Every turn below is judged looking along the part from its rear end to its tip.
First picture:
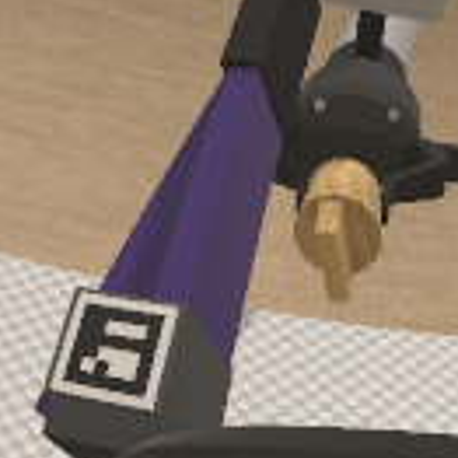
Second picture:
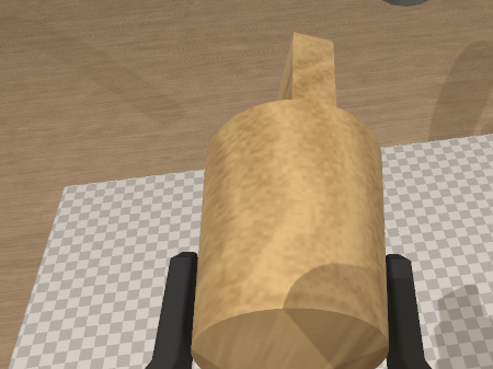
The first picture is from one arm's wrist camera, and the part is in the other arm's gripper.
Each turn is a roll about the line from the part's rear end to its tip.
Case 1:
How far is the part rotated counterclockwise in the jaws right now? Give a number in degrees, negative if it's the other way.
-12
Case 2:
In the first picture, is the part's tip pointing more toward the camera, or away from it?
toward
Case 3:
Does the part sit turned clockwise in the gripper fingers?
yes
